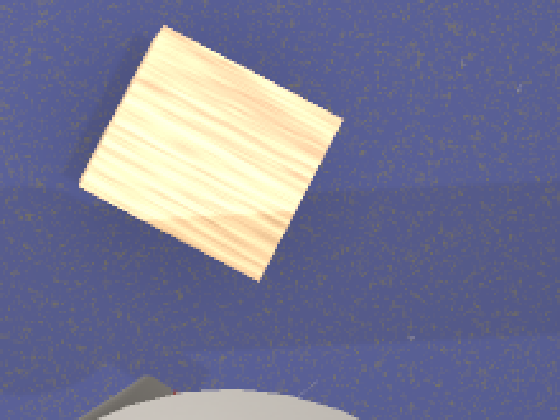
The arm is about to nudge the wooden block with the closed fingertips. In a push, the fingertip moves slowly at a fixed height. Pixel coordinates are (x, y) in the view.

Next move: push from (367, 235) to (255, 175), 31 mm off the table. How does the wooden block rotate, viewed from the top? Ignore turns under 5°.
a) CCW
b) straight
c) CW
b
